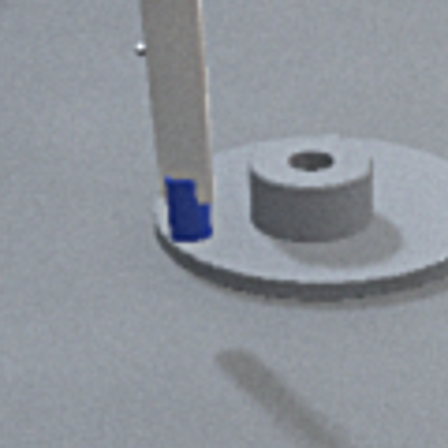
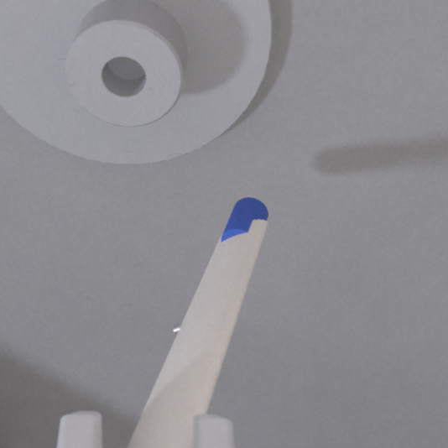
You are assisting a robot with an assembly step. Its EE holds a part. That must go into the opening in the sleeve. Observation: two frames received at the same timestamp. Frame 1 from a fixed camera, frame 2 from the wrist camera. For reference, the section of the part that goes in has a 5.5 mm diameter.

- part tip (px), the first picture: [191, 237]
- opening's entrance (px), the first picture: [310, 161]
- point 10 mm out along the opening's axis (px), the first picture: [310, 92]
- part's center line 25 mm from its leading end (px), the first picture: [174, 46]
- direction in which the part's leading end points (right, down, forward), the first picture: [0.09, 0.99, 0.12]
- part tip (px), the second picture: [251, 210]
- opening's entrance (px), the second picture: [123, 77]
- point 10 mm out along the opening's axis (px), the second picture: [113, 115]
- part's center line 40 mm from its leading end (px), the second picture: [173, 411]
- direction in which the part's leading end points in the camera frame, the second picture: [0.30, -0.63, 0.72]
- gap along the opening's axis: 0.7 mm
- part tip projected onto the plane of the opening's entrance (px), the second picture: [251, 208]
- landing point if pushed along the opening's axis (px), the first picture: [191, 242]
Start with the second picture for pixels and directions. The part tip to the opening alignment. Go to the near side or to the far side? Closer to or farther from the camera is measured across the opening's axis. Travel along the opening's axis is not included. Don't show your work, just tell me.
near side
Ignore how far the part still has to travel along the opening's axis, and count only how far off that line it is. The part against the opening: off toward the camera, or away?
away
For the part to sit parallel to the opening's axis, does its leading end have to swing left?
yes
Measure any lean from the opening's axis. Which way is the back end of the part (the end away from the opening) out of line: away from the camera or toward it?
Away from the camera
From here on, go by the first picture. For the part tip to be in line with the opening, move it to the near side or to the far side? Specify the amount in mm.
far side, 24.3 mm
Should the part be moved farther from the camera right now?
Yes
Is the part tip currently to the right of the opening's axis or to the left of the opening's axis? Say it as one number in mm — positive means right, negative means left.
-15.8
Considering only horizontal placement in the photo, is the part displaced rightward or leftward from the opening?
It's displaced leftward.
